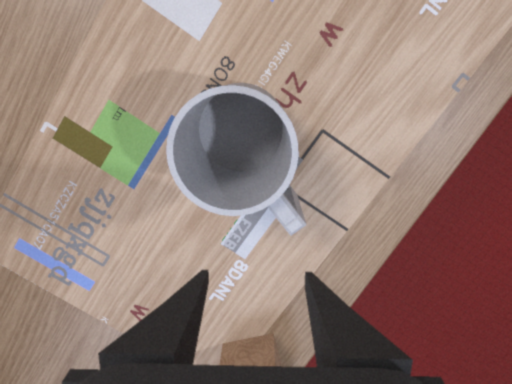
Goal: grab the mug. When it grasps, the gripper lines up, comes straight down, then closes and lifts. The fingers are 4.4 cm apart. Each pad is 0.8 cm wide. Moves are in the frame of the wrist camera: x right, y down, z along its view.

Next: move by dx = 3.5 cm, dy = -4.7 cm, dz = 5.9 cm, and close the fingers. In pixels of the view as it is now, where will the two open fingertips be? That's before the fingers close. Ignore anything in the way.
(277, 177) and (350, 179)

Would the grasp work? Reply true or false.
false

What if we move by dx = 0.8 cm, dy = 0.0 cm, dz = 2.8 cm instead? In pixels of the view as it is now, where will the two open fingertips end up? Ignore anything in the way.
(229, 265) and (312, 266)

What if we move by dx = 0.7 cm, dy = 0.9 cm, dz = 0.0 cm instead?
(224, 296) and (320, 298)
